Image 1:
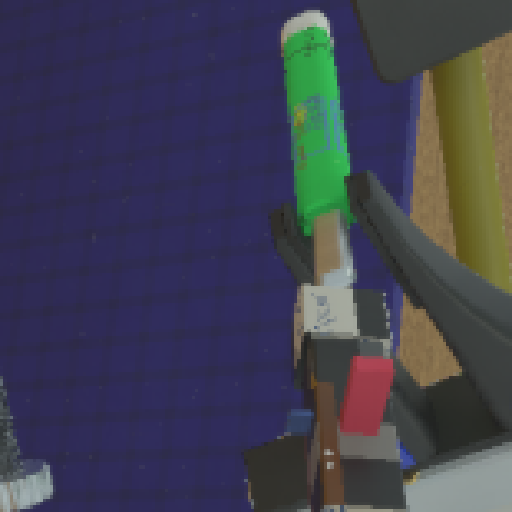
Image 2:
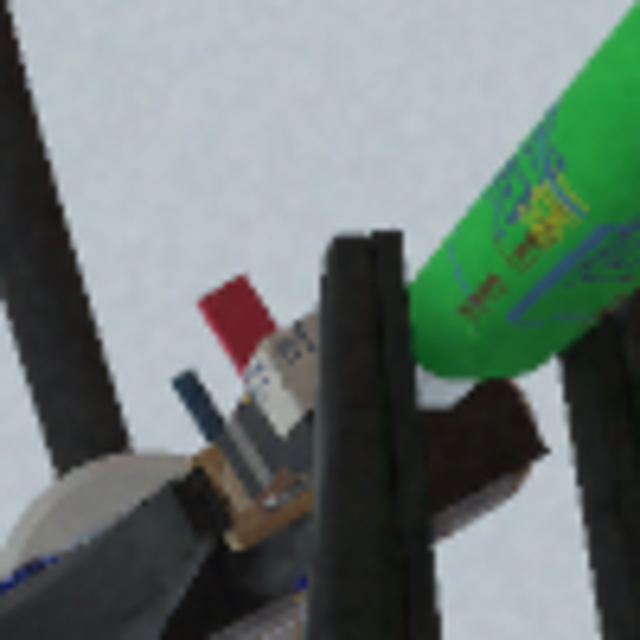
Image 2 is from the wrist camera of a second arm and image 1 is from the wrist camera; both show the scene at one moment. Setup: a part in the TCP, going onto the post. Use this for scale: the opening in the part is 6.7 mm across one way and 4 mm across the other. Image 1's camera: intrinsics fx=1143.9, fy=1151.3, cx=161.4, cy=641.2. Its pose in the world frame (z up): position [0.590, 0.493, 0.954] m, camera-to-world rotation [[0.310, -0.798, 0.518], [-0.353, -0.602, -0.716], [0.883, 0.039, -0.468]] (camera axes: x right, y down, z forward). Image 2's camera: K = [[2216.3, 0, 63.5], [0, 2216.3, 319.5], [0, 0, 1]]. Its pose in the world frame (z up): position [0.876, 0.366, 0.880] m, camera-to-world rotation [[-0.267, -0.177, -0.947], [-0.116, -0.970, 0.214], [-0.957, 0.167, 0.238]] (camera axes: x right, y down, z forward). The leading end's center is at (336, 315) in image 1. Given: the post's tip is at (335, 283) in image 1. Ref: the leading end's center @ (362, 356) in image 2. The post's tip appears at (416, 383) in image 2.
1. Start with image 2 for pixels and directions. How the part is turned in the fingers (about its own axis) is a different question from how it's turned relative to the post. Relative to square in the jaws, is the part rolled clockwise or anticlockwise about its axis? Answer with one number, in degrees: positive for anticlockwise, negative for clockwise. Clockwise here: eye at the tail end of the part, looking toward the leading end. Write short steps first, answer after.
Across its leading end, its midline runs from (327, 301) to (397, 411)
Square in the fingers, that would run from (329, 299) to (394, 413)
So it's rolled about 3° clockwise
So: -3

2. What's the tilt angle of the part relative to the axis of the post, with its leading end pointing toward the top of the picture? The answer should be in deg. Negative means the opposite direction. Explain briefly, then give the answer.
Leading end at (362, 356)
50 mm back along its center line: (275, 461)
If it were straight, that would be at (272, 464)
The difference has a component of 3.7 px toward the top of the picture
At about 10.54 px/mm, that's 3.7 / 10.54 = 0.4 mm
Its tail end leans asin(0.4 / 50) = 0° that way
So: 0

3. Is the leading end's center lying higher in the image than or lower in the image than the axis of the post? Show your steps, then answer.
Leading end at (362, 356), post at (416, 383)
Gap along the axis ≈ 15.1 mm
Pushed straight on, it lands at (400, 309)
Its miss has a component of 74.2 px toward the top of the picture
Scale that way ≈ 15.05 px/mm
Offset = 74.2 / 15.05 = 4.9 mm
So: Higher

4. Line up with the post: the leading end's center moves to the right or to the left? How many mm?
0.8 mm right

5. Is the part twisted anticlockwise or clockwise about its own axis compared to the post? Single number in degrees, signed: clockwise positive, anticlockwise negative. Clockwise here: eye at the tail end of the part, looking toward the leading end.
27

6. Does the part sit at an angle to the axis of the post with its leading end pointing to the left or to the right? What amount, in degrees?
0°

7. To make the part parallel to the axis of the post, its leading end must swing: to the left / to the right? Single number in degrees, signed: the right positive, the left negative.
0
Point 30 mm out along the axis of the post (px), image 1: (351, 410)
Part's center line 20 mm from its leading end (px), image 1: (346, 405)
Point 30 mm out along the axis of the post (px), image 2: (342, 457)
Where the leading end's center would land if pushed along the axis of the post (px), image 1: (329, 255)

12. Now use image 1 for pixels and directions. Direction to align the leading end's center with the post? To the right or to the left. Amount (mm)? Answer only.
0.5 mm right

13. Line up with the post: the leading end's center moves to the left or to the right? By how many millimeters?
0.5 mm right
